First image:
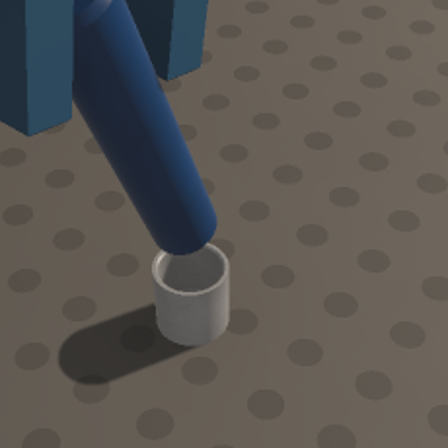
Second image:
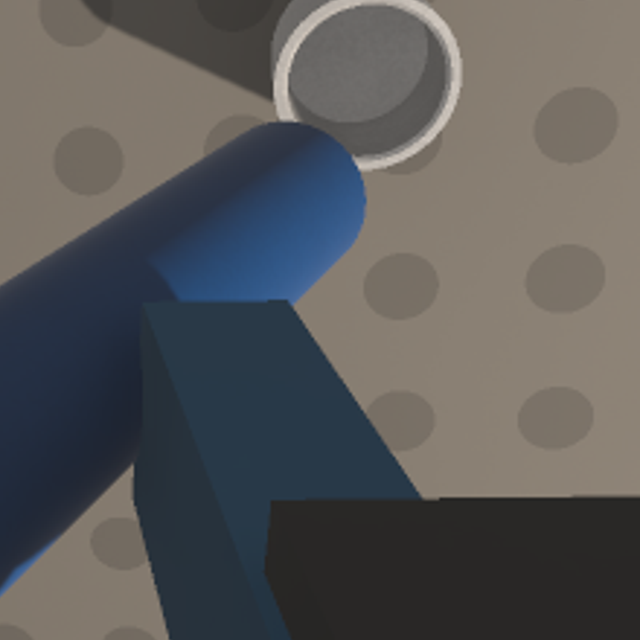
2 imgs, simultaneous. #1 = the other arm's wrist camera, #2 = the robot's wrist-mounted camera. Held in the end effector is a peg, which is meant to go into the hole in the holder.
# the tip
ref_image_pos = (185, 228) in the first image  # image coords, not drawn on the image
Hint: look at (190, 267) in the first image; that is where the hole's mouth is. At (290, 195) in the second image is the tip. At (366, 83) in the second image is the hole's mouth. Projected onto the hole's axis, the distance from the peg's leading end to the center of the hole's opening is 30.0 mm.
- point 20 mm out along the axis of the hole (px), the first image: (188, 222)
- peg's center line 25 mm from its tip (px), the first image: (162, 182)
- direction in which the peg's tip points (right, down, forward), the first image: [0.24, 0.38, 0.89]
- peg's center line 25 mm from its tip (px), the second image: (216, 254)
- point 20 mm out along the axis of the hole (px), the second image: (378, 114)
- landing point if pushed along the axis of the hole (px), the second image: (285, 138)
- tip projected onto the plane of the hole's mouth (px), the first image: (189, 296)

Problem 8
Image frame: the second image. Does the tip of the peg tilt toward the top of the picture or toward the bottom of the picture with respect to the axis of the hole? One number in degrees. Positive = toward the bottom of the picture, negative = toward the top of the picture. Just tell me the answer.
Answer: -1

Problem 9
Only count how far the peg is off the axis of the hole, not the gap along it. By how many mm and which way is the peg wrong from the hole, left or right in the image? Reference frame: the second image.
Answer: 10.4 mm left

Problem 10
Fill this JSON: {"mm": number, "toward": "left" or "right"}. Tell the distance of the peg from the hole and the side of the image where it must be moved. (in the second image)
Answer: {"mm": 10.4, "toward": "right"}

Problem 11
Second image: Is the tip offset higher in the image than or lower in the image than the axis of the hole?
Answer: lower

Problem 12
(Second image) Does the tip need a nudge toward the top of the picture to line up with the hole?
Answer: yes

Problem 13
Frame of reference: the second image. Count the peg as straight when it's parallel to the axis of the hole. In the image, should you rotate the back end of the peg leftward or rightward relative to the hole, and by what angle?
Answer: Rightward, 20°

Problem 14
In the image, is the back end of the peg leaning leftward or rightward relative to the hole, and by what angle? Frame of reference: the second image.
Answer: Leftward, 20°

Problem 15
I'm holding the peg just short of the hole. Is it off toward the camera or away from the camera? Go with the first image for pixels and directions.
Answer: It's off toward the camera.

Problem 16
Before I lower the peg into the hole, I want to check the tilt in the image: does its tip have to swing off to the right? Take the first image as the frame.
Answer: No

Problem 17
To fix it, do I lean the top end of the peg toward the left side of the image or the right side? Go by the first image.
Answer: Right side

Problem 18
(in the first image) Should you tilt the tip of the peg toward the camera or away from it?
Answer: toward
